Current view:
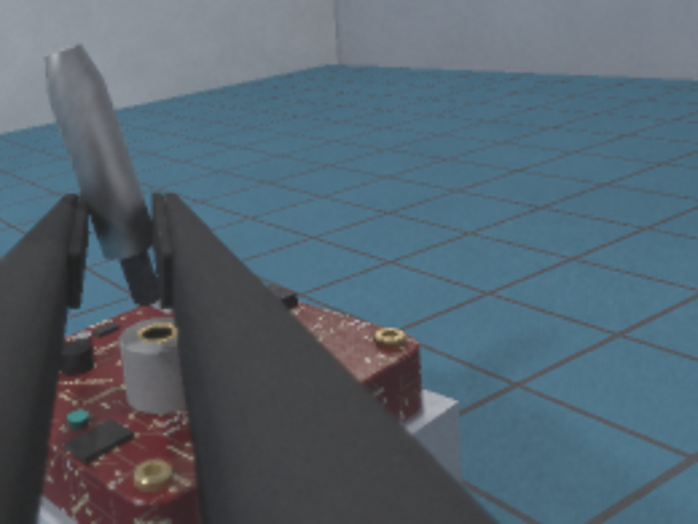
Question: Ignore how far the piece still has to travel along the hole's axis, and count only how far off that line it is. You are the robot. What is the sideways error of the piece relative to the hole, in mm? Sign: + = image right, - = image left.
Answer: -1 mm

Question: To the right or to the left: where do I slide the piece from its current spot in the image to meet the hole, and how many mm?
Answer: To the right, 1 mm

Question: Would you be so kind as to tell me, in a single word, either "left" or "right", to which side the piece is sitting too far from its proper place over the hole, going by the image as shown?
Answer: left

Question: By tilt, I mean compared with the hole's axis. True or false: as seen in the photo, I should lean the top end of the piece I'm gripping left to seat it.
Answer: False

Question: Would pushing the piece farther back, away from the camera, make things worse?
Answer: Yes

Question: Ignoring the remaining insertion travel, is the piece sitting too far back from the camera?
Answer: Yes.

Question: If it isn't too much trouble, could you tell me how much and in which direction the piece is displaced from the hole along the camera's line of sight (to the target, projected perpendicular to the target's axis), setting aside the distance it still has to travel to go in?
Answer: 4 mm away from the camera
